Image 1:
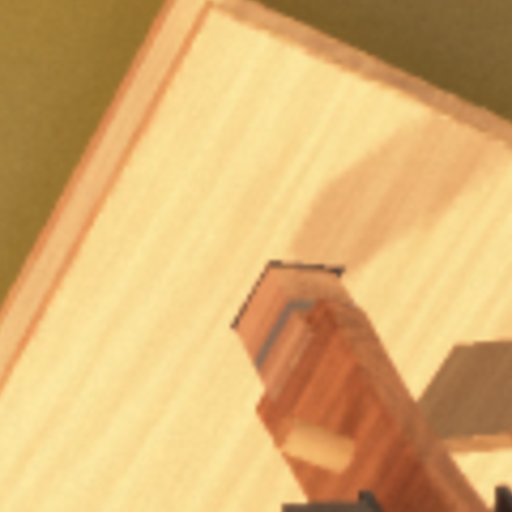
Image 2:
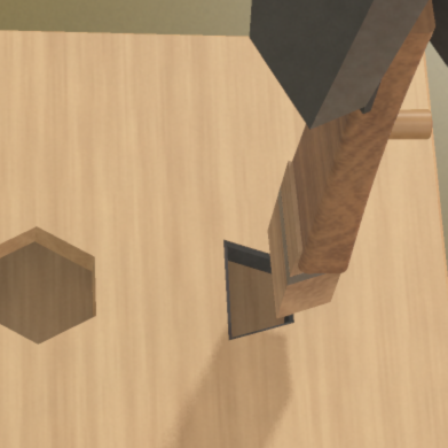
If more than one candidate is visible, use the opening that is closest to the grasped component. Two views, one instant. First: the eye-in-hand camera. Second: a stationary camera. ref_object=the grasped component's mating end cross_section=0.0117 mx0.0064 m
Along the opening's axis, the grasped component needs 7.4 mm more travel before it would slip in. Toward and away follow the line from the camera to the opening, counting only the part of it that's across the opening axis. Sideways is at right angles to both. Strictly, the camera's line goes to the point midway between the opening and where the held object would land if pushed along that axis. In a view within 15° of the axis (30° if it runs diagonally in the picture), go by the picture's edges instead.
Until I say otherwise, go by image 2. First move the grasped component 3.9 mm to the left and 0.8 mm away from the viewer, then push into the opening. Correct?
Not yet. Roll the grasped component 2° clockwise, as seen from its back end. Then make that move, and push it straight in.
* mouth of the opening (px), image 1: (281, 307)
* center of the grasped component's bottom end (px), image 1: (278, 308)
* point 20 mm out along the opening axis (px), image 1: (328, 391)
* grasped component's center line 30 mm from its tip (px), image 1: (359, 449)
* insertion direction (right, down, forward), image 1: [-0.02, -0.43, 0.90]
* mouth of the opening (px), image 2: (259, 290)
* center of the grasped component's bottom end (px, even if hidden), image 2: (299, 275)
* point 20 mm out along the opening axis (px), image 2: (286, 204)
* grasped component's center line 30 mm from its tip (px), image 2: (344, 139)
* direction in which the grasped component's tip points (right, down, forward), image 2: [0.00, 0.47, 0.88]
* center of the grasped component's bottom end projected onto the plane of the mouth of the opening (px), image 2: (288, 305)
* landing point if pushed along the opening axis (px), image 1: (263, 279)
